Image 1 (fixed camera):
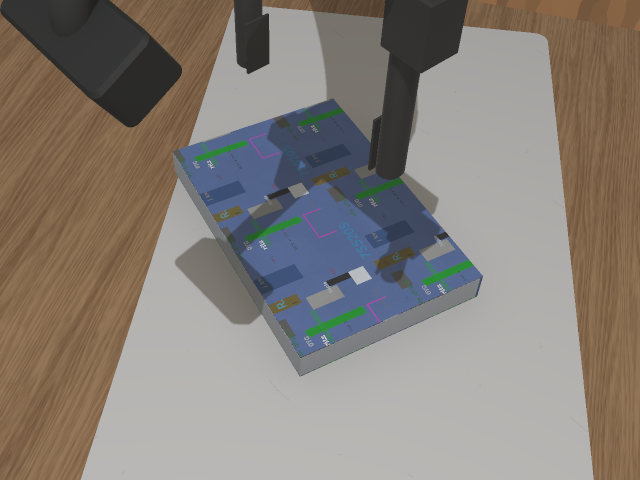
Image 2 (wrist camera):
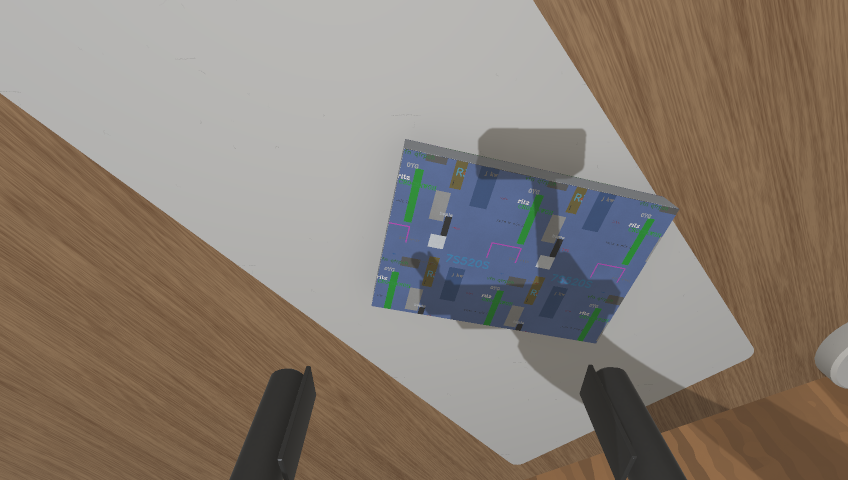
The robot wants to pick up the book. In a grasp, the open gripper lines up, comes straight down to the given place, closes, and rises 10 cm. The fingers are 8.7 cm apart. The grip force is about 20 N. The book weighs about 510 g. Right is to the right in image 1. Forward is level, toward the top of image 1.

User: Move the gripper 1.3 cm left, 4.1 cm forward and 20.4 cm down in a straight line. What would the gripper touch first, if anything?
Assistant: The book

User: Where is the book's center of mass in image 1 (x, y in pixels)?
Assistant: (318, 220)
